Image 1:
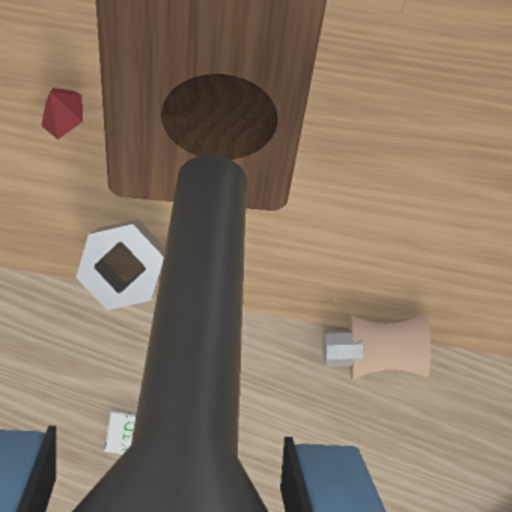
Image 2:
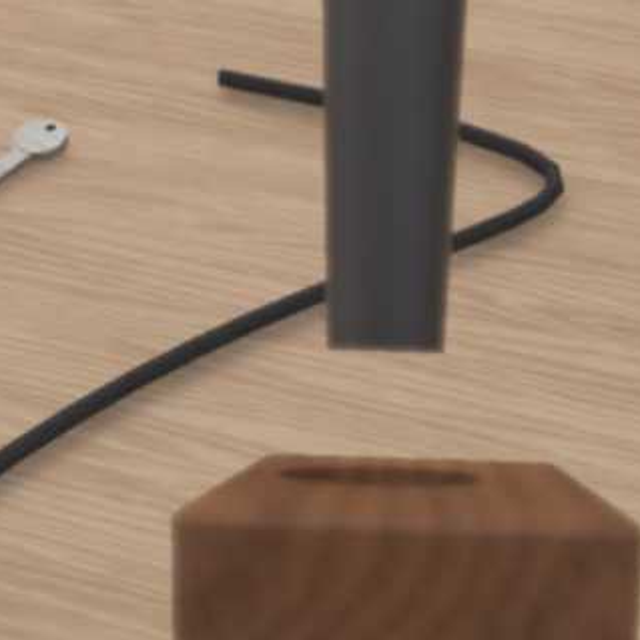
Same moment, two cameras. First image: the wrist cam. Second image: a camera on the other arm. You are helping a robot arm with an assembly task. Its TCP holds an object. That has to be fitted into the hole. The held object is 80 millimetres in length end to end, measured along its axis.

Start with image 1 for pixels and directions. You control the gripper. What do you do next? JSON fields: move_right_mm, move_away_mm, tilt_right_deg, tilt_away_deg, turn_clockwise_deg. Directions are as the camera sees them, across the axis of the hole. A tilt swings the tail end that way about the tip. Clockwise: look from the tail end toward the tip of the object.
{"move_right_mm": 0.1, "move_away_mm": -1.9, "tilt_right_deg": 0, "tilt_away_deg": 0, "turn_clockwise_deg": 0}
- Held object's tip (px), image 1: x=212, y=179
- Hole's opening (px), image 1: x=219, y=119
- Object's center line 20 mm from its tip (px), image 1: x=200, y=291
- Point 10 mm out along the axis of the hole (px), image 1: x=214, y=168
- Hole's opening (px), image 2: x=379, y=475
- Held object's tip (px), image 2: x=385, y=350
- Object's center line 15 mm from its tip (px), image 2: x=390, y=166
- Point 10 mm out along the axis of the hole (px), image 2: x=383, y=357
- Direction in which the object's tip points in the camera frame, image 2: [-0.03, 0.98, 0.20]
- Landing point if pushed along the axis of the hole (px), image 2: x=382, y=473
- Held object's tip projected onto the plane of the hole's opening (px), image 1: x=217, y=128
